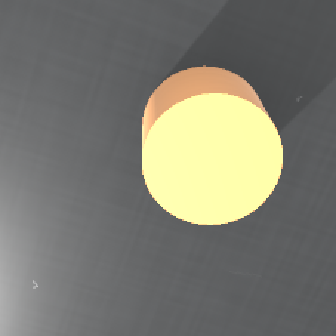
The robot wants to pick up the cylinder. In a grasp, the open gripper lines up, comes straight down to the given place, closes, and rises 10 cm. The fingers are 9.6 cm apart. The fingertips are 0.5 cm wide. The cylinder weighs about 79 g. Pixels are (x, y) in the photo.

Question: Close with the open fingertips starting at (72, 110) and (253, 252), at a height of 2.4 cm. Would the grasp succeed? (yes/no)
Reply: no
